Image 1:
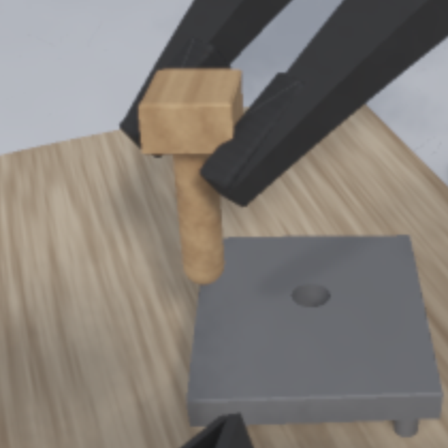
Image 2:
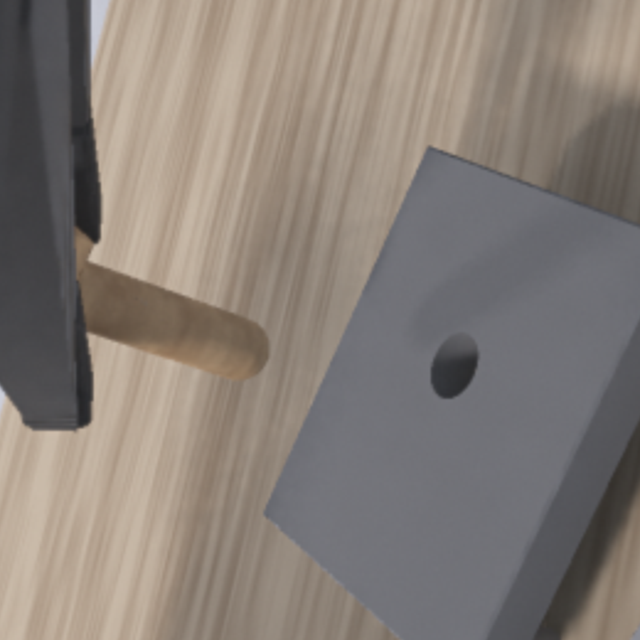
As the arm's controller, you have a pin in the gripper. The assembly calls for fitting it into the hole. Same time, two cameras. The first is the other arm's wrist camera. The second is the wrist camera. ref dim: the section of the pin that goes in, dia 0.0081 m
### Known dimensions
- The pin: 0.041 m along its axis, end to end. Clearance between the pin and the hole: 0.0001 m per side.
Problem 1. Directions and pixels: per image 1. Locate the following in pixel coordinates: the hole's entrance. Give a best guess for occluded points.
x=310, y=295
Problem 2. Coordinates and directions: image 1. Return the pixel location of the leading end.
x=205, y=280
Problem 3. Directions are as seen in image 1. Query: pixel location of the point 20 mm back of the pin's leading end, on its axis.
x=198, y=191
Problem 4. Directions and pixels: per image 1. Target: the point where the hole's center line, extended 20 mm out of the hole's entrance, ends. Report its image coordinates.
x=311, y=215
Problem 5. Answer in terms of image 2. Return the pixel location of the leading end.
x=263, y=357
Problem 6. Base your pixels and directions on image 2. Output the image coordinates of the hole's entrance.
x=454, y=365
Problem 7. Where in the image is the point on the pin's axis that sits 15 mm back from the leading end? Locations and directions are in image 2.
x=165, y=323
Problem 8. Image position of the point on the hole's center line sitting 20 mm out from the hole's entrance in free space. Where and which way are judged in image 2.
x=323, y=317
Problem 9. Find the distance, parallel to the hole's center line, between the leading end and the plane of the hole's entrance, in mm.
11.8 mm
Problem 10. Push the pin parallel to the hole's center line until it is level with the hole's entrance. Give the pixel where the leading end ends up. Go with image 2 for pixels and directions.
x=335, y=382
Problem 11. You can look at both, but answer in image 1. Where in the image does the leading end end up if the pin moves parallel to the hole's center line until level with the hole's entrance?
x=209, y=327
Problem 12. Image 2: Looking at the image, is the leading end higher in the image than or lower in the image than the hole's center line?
lower
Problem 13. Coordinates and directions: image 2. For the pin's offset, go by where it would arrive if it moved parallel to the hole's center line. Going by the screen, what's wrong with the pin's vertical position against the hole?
It's low
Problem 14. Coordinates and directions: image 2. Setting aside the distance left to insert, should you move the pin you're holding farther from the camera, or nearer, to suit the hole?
Nearer
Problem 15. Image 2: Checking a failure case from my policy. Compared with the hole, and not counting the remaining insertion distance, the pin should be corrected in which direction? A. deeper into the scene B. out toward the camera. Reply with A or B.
B
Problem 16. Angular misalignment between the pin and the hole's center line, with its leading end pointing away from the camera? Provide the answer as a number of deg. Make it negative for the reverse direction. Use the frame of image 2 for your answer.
0
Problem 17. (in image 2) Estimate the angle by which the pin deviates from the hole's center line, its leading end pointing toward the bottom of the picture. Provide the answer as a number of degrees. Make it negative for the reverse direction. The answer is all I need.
0
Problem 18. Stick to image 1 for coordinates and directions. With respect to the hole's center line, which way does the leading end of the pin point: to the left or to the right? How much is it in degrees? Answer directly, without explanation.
0°
